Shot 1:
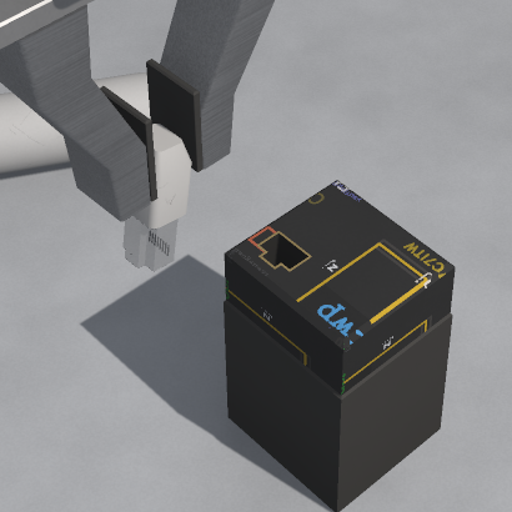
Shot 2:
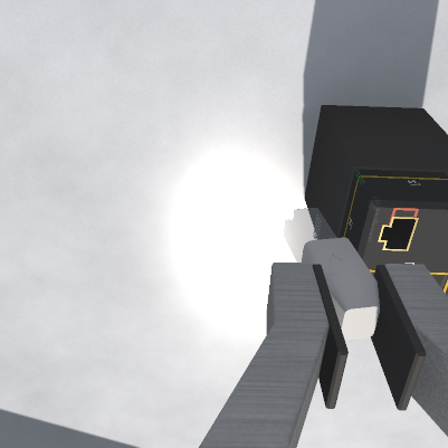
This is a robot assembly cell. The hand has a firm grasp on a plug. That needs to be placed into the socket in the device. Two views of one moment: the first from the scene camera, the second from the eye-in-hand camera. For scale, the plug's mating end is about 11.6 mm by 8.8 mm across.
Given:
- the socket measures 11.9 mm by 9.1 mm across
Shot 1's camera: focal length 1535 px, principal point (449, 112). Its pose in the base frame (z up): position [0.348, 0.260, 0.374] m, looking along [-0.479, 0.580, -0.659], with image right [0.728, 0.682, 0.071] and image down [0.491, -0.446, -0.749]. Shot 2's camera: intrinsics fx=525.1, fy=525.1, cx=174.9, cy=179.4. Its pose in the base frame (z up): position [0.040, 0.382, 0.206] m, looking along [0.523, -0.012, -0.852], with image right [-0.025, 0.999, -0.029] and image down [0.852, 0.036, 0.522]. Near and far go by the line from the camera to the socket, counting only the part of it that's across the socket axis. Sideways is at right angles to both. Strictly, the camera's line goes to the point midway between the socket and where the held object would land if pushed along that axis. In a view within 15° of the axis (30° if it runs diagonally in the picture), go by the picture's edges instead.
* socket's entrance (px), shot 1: (284, 251)
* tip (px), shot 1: (148, 255)
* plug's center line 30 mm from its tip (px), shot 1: (156, 160)
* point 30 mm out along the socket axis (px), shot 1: (284, 169)
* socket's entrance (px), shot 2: (400, 234)
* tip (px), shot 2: (302, 225)
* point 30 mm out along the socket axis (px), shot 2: (438, 303)
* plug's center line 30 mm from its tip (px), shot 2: (346, 301)
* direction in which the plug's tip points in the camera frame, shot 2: [-0.13, -0.51, 0.85]
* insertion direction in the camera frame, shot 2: [0.03, -0.52, 0.85]
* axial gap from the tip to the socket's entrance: 14 mm
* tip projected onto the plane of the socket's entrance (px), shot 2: (294, 197)
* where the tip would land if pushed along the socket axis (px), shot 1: (151, 292)
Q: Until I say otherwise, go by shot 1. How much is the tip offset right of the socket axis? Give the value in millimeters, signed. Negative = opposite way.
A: -35
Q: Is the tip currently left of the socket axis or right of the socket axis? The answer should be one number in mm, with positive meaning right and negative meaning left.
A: -35
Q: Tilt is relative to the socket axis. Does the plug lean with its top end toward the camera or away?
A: away
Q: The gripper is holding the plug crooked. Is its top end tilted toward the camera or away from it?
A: away
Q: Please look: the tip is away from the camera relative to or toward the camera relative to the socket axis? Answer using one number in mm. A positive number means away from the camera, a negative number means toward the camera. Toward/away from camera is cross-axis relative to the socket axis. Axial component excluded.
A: -12
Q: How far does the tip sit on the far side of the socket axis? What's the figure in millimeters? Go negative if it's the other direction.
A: -12
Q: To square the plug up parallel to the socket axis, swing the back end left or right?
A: left
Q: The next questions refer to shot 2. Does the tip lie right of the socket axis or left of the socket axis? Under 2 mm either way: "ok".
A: left
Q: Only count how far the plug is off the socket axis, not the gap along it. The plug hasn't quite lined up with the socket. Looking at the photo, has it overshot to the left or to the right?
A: It has overshot to the left.
